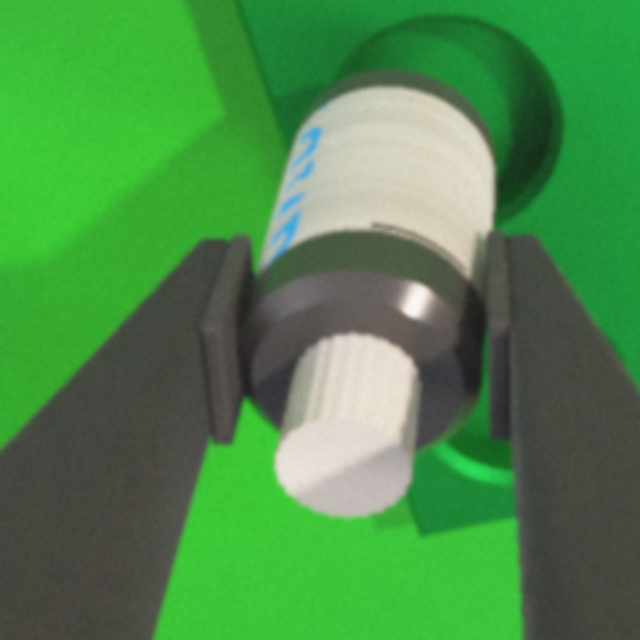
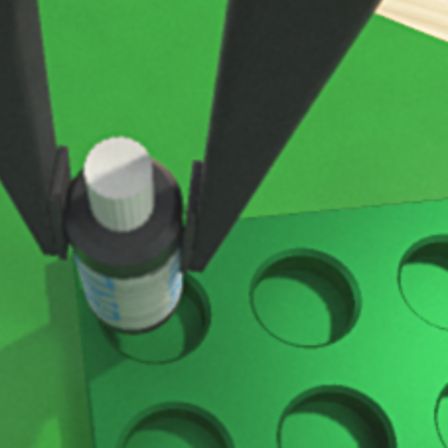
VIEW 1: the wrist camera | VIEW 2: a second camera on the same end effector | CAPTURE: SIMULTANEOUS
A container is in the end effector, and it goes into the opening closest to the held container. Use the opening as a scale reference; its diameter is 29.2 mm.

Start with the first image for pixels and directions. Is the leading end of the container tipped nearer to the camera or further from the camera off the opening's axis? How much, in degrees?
nearer, 8°
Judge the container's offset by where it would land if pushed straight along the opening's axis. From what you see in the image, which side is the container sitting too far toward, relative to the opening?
The left
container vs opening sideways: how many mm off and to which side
5.9 mm, left
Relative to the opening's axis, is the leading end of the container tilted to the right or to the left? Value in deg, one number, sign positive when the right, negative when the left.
2
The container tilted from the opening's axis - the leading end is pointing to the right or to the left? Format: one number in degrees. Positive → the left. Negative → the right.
-2
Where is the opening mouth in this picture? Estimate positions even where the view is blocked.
[443, 130]
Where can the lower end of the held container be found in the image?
[396, 149]
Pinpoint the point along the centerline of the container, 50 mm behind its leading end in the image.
[353, 409]
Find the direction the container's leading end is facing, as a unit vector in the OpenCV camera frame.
[0.04, -0.55, 0.83]
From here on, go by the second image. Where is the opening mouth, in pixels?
[154, 312]
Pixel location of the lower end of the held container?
[134, 293]
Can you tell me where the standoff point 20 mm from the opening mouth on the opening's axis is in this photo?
[157, 272]
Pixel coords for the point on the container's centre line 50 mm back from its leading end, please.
[121, 192]
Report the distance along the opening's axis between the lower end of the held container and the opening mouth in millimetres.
7.9 mm
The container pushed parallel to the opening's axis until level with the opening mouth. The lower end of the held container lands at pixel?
[134, 308]
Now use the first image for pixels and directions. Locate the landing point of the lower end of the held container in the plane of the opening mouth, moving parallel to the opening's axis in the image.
[398, 127]
